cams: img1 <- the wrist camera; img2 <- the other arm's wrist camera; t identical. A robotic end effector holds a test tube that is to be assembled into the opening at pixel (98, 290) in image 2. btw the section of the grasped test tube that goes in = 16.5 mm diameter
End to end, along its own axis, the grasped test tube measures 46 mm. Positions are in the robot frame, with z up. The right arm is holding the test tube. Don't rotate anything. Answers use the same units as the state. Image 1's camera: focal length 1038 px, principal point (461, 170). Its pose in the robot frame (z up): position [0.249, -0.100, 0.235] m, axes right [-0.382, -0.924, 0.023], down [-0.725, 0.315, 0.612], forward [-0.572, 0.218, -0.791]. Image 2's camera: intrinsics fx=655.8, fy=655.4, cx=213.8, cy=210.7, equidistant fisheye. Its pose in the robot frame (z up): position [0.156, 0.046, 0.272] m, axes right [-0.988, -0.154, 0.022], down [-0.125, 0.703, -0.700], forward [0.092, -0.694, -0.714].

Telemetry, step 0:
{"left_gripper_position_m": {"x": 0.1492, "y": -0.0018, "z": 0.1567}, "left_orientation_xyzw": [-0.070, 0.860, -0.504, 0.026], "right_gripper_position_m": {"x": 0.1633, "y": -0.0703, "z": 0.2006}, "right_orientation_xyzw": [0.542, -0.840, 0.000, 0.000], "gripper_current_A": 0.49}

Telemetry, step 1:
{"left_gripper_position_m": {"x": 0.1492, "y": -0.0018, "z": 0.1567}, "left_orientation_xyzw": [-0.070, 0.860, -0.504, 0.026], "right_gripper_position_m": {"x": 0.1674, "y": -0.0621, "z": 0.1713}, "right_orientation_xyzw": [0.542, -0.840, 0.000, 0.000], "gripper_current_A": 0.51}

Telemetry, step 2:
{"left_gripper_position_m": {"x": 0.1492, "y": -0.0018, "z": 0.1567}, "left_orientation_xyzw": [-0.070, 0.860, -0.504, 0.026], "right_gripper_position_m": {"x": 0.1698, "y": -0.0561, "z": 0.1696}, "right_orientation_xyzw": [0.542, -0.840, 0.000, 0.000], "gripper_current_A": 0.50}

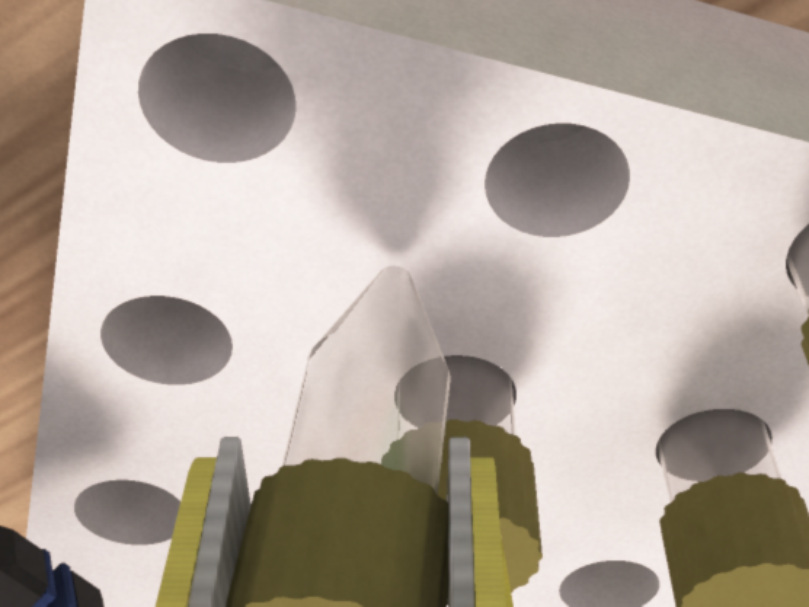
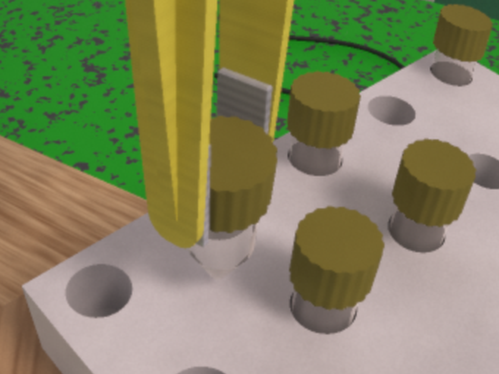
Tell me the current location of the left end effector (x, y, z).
{"x": 0.1492, "y": -0.0018, "z": 0.1567}
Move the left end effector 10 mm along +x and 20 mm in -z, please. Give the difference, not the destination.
{"x": 0.0100, "y": 0.0000, "z": -0.0200}
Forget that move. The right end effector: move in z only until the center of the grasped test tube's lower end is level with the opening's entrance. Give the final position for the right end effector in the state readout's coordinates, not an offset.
{"x": 0.1698, "y": -0.0561, "z": 0.1661}
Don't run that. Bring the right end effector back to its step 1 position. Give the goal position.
{"x": 0.1674, "y": -0.0621, "z": 0.1713}
